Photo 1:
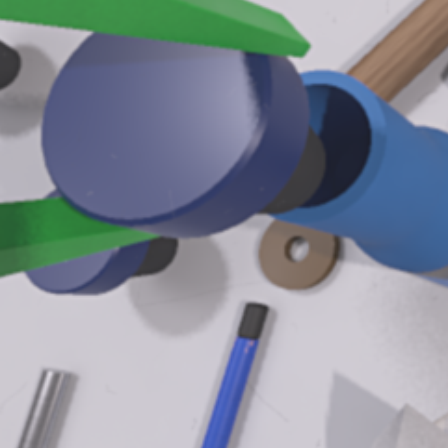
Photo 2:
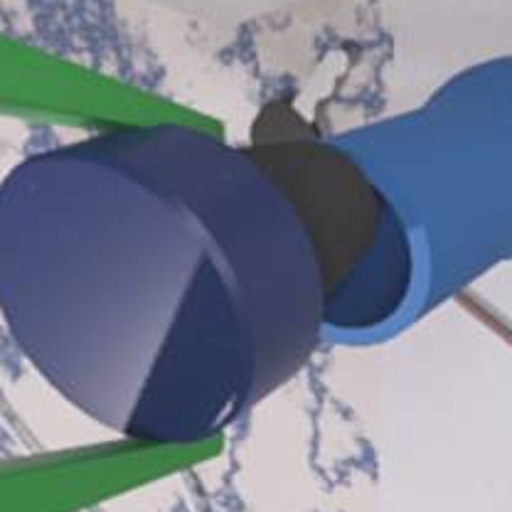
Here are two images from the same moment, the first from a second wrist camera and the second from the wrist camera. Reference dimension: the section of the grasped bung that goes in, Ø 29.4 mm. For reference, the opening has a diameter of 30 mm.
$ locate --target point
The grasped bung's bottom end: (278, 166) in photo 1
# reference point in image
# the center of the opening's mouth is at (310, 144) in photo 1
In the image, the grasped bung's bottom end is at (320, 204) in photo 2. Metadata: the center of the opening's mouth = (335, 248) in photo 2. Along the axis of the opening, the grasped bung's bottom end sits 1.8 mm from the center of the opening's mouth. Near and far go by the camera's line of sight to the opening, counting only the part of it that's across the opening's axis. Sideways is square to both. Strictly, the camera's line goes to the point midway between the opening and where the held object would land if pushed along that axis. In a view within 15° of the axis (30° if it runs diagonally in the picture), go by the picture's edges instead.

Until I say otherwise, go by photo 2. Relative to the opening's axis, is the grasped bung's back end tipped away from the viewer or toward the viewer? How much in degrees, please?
away, 1°
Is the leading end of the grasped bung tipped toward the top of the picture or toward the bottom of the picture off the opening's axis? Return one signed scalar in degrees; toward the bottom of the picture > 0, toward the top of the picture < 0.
-2
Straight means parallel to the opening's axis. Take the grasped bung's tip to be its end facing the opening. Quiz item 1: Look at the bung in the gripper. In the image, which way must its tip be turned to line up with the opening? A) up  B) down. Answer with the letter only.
B
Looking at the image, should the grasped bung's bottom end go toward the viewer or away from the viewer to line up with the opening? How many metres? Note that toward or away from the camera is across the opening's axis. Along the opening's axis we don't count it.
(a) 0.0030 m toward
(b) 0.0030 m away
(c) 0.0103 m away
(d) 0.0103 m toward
b
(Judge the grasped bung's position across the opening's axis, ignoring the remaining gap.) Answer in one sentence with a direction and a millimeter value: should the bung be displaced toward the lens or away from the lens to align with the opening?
It should be displaced 3.0 mm away from the lens.
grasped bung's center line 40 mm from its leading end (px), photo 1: (166, 111)
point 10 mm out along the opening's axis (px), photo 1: (288, 133)
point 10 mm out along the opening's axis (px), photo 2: (298, 267)
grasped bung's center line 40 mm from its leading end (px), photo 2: (134, 297)
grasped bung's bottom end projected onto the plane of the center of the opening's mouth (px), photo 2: (326, 202)
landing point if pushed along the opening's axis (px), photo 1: (282, 168)
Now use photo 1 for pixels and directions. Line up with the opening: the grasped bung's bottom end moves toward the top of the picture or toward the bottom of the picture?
up
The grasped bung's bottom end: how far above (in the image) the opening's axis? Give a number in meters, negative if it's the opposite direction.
-0.0076
